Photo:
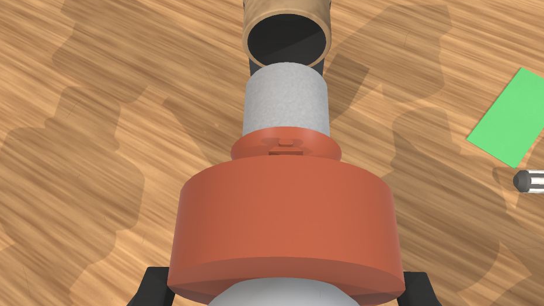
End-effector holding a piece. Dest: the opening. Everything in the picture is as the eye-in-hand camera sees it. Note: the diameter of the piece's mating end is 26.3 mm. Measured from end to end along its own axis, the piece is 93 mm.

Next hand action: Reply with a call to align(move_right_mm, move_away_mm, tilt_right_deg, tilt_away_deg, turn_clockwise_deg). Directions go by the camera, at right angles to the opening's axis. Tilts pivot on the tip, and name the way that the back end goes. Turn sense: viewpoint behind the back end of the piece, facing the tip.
align(0.0, -0.1, 0, 0, 0)
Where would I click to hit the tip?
(286,88)
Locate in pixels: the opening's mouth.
(286,43)
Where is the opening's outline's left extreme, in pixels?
(247,44)
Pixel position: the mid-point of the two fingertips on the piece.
(284,281)
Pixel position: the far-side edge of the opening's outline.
(286,69)
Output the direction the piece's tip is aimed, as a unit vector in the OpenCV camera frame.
[0.03, -0.86, 0.51]
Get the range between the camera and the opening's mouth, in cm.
15.6 cm
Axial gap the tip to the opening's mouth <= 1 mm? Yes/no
No
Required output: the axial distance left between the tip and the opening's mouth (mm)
19.3 mm
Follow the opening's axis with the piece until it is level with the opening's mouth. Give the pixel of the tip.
(286,44)
